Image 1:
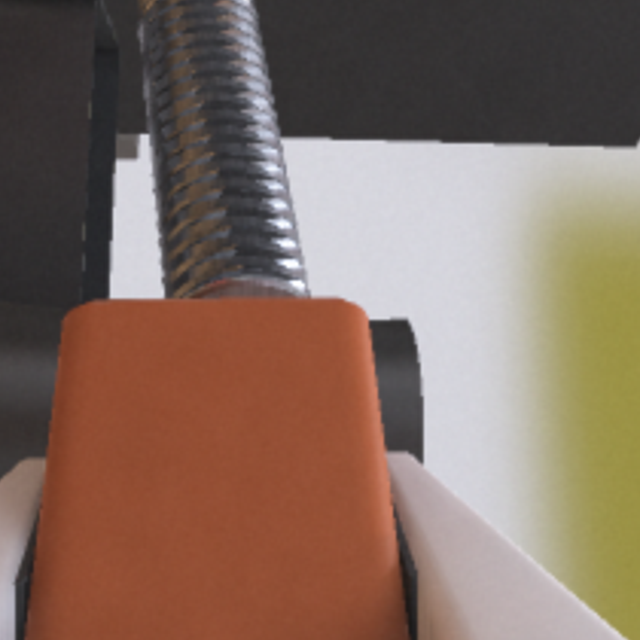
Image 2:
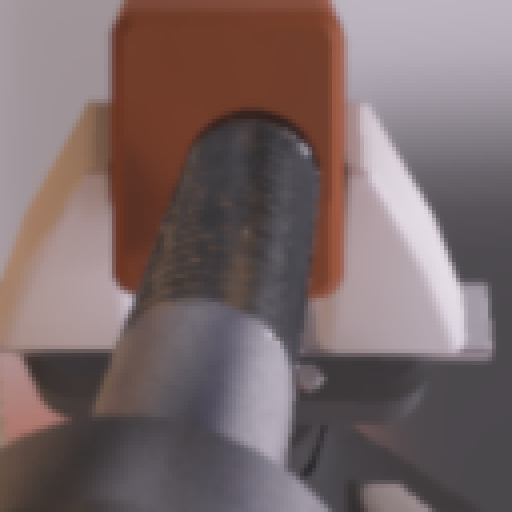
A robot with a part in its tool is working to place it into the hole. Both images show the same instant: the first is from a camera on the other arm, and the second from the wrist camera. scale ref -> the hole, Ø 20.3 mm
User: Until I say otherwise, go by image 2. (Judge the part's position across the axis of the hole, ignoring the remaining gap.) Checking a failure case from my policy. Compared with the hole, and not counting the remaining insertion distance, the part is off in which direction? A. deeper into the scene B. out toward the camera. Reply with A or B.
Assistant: B
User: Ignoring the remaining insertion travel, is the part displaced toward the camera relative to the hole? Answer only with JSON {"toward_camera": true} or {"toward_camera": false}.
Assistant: {"toward_camera": true}
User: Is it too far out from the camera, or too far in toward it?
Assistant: Too far in toward the camera, 2.1 mm.
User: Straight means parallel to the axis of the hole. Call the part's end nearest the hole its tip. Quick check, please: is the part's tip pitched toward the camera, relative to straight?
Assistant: Yes
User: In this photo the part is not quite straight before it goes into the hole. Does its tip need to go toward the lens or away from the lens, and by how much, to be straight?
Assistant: Away from the lens, 6°
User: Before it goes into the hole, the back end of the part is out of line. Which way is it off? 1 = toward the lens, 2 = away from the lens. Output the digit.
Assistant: 2
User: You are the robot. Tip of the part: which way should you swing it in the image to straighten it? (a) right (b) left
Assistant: b
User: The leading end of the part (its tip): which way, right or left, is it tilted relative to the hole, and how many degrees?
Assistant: Right, 6°
